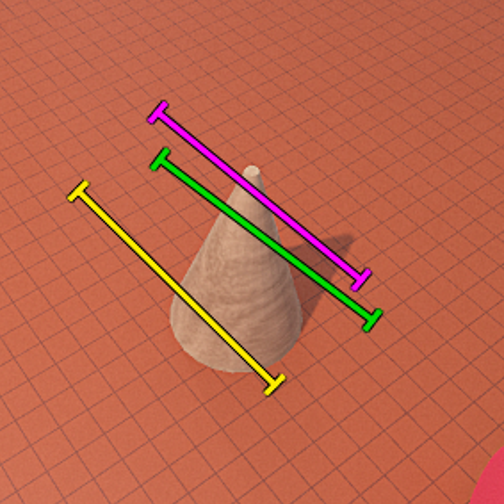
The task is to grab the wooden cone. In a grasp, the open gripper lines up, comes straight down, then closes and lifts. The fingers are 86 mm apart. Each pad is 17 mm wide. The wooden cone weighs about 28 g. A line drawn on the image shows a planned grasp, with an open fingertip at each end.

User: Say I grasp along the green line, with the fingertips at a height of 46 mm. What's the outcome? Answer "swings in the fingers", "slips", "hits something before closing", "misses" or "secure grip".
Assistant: secure grip
